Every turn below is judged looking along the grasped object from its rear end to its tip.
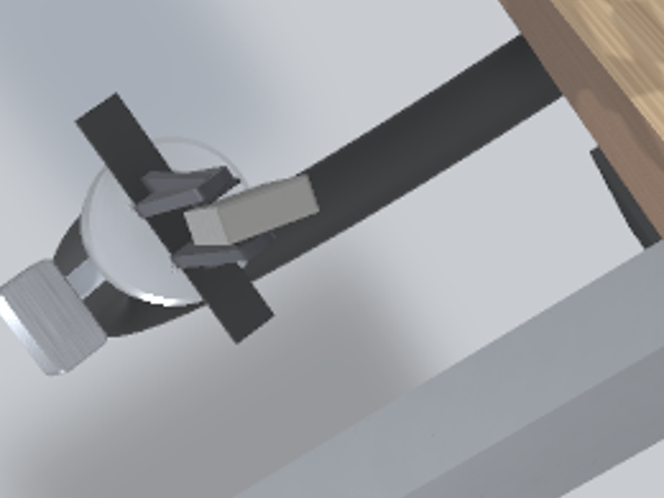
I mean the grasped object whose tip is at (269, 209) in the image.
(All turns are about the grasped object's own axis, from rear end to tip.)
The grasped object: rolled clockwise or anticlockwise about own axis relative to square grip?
anticlockwise
